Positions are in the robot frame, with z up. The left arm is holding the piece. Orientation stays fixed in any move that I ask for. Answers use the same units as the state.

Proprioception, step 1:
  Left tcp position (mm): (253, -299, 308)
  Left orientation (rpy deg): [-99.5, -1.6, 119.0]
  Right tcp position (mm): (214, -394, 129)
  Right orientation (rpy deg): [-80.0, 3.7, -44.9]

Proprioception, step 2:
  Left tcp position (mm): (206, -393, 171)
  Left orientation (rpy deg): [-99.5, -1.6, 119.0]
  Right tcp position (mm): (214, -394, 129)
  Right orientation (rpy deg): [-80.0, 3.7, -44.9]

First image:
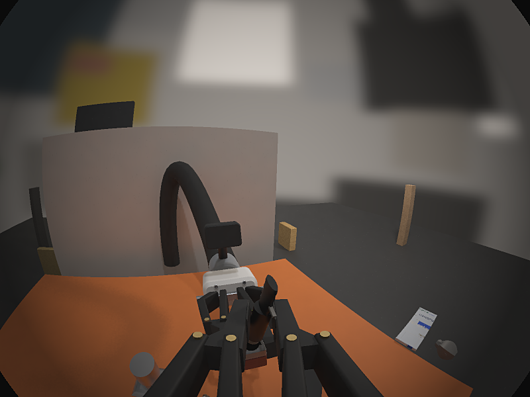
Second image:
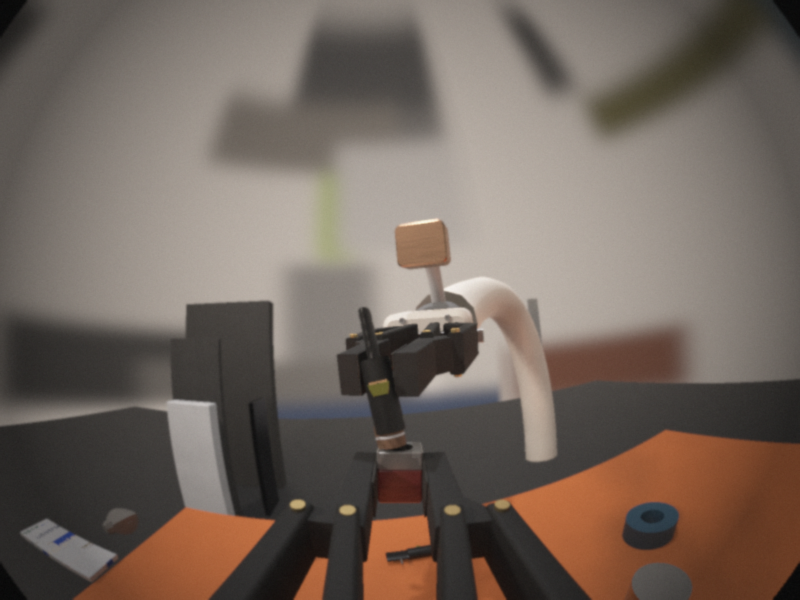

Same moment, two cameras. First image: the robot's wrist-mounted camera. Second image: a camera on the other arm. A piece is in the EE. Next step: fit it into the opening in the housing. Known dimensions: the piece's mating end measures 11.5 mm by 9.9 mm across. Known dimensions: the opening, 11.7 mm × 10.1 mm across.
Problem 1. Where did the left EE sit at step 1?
(253, -299, 308)
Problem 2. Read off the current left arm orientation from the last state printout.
[-99.5, -1.6, 119.0]
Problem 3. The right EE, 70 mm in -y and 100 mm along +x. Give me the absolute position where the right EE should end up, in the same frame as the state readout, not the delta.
(314, -464, 129)
